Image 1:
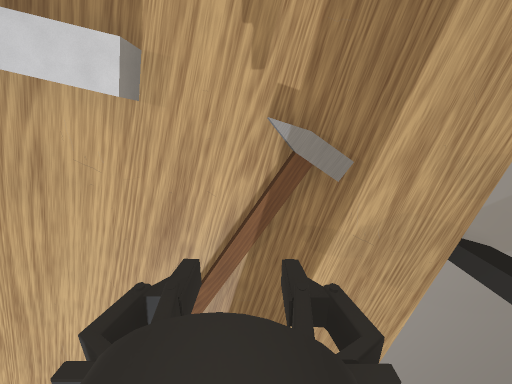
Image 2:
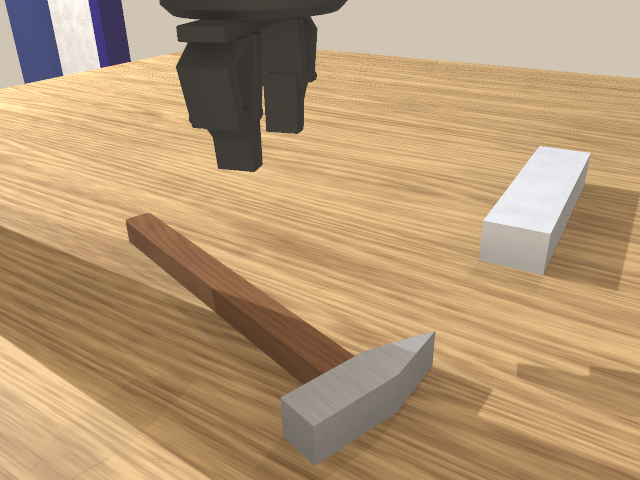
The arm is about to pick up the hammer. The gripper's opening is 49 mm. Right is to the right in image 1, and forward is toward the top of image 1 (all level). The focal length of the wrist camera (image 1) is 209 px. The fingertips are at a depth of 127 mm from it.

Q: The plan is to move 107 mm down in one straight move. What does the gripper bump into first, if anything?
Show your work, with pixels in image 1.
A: Path of the gripper's tip: (241, 271) to (248, 207)
Height above the table: 102 mm to -5 mm
After 86 mm, a finger hits the hammer at (273, 206).
Answer: The hammer
